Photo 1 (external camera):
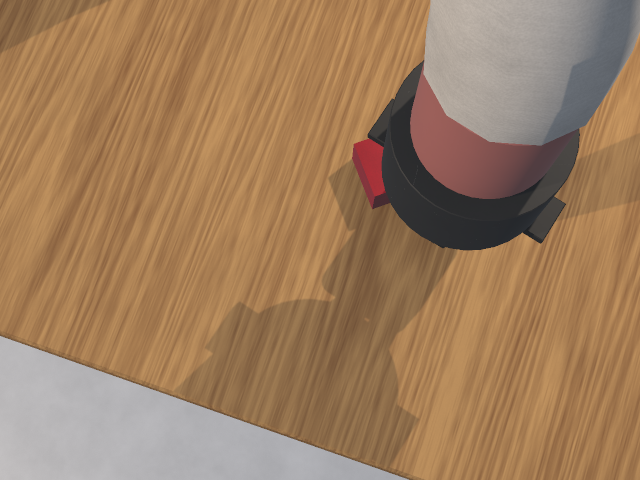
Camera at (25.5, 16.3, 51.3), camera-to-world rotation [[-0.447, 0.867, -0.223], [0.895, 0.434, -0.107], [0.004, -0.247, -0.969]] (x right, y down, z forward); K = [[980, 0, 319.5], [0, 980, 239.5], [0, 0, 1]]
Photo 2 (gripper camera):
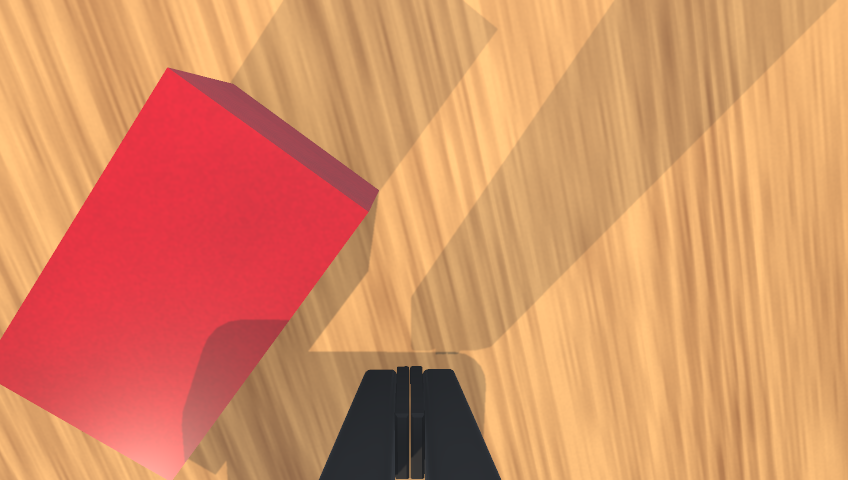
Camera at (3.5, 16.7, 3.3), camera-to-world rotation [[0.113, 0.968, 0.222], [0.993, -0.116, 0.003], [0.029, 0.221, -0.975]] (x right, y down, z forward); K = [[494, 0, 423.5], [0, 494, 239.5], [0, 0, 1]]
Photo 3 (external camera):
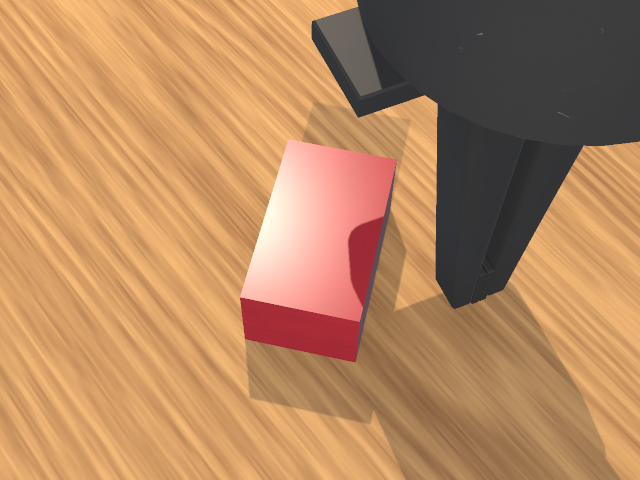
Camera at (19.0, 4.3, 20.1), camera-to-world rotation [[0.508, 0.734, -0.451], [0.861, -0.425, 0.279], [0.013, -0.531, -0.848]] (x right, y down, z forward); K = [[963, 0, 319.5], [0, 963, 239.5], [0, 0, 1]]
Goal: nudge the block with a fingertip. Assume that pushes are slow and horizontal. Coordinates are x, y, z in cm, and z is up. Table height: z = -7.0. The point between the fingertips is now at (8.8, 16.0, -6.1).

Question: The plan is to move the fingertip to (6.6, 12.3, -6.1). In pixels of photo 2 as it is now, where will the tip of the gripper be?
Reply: (209, 314)

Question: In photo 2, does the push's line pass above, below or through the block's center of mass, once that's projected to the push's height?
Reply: Below it

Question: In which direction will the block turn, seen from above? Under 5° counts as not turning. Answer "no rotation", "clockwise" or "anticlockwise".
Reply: clockwise
